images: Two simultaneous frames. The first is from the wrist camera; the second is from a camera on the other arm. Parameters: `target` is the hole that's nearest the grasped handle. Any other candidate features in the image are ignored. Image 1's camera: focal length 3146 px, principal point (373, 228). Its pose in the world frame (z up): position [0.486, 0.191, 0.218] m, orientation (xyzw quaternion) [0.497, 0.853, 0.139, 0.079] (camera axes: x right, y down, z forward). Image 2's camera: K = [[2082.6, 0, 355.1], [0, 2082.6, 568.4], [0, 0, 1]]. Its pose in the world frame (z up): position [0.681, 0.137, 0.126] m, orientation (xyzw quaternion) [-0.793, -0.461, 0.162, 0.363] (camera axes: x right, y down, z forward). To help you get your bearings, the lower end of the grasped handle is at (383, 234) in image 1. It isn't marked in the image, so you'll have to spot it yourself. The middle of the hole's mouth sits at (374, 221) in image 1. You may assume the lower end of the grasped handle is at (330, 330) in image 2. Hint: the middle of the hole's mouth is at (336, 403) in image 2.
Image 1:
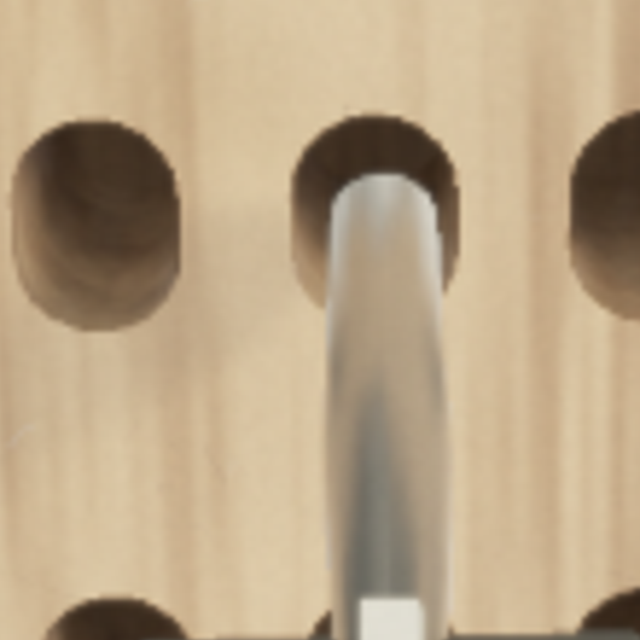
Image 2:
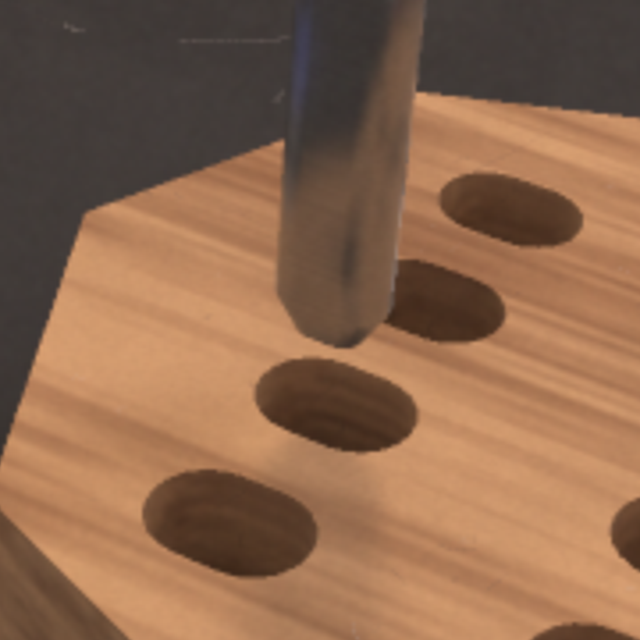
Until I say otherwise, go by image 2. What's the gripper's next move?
It's lined up and straight, so slide it straight in.
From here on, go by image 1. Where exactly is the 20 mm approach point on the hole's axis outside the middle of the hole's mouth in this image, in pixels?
(375, 314)
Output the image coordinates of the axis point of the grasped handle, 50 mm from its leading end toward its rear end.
(388, 520)
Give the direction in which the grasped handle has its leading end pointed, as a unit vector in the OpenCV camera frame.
[0.00, -0.32, 0.95]
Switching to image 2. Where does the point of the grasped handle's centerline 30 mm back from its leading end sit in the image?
(354, 49)
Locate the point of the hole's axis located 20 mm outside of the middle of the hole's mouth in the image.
(351, 233)
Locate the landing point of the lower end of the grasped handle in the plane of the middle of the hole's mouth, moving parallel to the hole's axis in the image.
(324, 394)
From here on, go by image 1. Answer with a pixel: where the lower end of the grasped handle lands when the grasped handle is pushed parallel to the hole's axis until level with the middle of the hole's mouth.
(383, 200)
